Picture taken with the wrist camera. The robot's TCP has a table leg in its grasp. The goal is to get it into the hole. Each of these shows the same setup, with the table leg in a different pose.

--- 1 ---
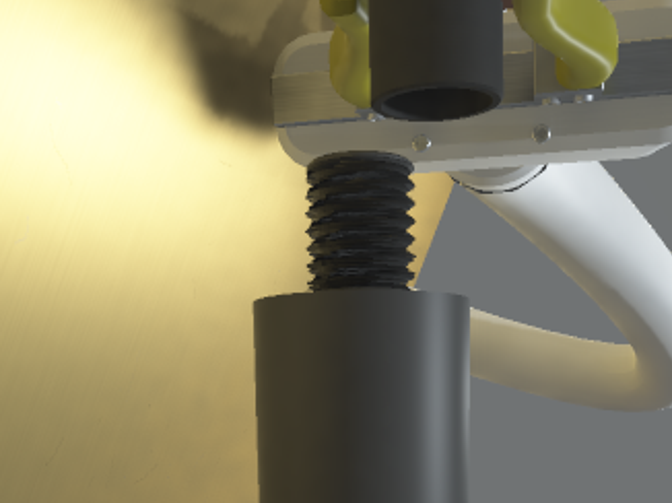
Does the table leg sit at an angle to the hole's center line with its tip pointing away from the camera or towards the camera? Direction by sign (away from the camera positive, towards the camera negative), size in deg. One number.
3
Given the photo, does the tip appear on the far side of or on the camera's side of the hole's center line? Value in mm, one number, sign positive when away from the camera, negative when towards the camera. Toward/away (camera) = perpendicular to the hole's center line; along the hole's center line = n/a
-7.5
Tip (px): [360, 164]
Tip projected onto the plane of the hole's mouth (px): [358, 93]
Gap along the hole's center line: 10.0 mm

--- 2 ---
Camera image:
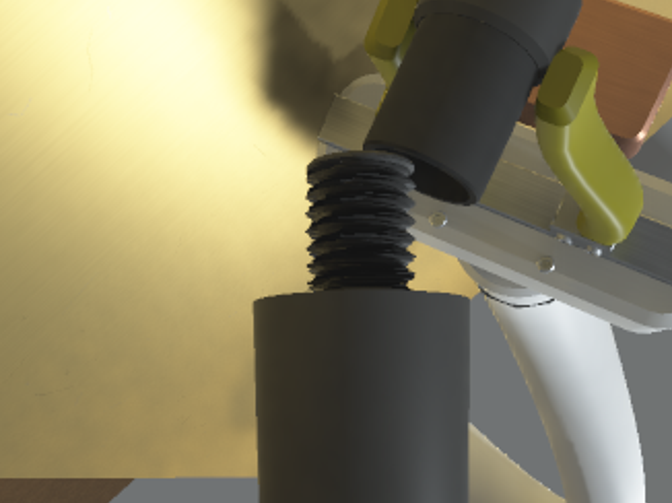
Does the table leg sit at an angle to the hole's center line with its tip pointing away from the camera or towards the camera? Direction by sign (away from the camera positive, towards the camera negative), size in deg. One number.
2
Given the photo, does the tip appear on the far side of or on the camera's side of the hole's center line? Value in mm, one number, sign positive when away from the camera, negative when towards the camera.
-7.8
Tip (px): [360, 164]
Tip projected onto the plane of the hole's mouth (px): [373, 136]
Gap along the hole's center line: 4.4 mm

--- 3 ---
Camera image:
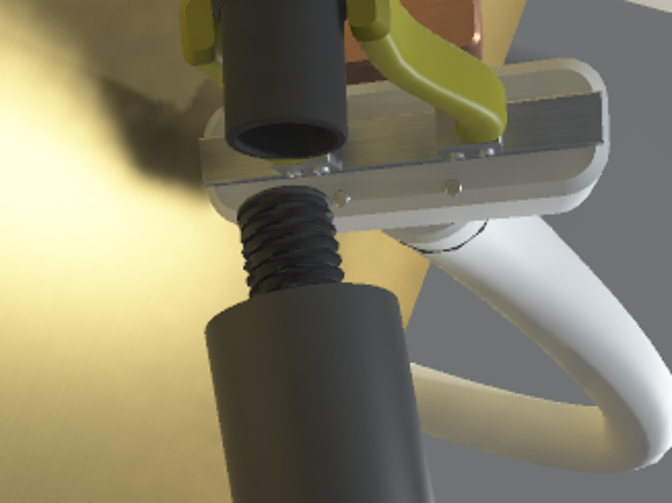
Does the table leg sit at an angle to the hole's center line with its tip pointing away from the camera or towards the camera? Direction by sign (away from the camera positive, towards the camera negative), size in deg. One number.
11
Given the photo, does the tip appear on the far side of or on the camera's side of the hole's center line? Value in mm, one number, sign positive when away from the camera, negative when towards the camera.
1.3
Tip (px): [283, 206]
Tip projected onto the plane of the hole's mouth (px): [280, 144]
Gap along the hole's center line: 10.3 mm

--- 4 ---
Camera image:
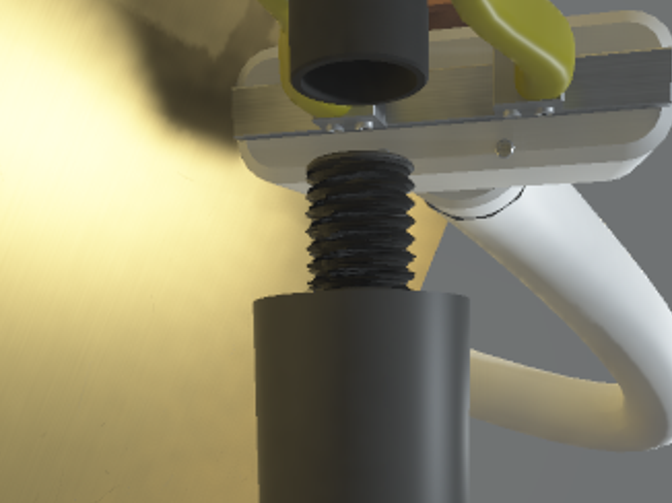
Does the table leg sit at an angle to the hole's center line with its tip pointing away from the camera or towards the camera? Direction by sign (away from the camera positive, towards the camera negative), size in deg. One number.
0
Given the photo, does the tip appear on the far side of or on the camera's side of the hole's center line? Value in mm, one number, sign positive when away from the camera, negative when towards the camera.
0.0
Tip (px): [360, 164]
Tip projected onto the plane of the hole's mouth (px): [359, 83]
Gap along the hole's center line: 11.6 mm

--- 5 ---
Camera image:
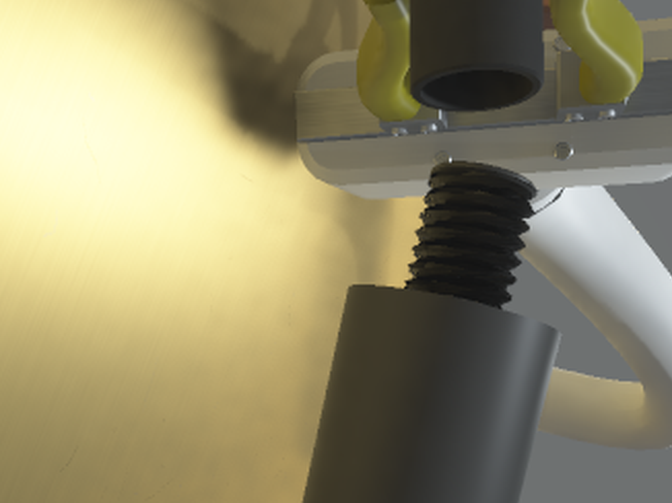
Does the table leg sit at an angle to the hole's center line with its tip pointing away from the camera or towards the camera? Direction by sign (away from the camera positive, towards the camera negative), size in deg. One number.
3
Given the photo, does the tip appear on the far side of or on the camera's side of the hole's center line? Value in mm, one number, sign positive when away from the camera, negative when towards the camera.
-5.9
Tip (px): [484, 179]
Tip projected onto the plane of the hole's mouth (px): [483, 76]
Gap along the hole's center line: 14.7 mm

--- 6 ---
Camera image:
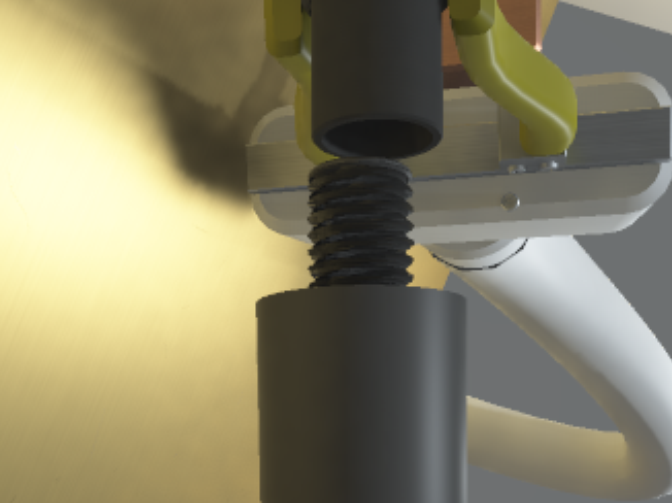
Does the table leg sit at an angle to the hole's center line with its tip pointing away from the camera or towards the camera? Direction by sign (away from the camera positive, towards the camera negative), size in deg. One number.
0
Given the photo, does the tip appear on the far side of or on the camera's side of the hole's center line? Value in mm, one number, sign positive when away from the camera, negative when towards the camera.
-1.6
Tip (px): [360, 172]
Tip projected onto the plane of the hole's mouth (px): [359, 137]
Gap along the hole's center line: 5.4 mm
